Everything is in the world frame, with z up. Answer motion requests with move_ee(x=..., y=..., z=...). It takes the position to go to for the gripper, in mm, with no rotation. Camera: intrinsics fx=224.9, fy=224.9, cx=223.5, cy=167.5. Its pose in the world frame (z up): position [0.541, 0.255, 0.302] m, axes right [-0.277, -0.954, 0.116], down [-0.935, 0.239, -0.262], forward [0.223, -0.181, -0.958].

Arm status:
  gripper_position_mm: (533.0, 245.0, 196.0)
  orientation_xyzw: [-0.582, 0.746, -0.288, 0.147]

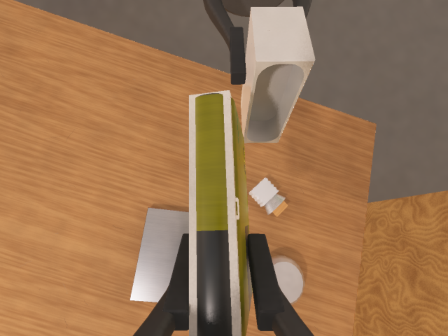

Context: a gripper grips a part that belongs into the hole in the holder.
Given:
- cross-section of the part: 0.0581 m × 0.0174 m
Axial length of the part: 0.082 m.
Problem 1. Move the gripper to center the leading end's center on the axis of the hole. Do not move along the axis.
move_ee(x=526.2, y=221.4, z=196.6)
